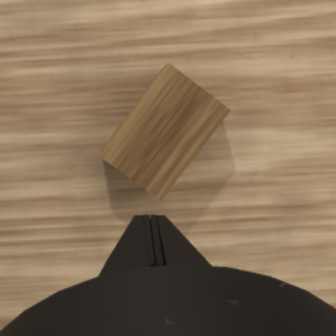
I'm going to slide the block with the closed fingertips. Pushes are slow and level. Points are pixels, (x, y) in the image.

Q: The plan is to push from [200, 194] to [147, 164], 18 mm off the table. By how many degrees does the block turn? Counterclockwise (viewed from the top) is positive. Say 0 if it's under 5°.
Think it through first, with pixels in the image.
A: In the image, it goes mostly left.
The center of mass is at [162, 131].
The push's line passes below the center of mass.
Pushing left, below the center of mass, turns it clockwise.
Answer: -30
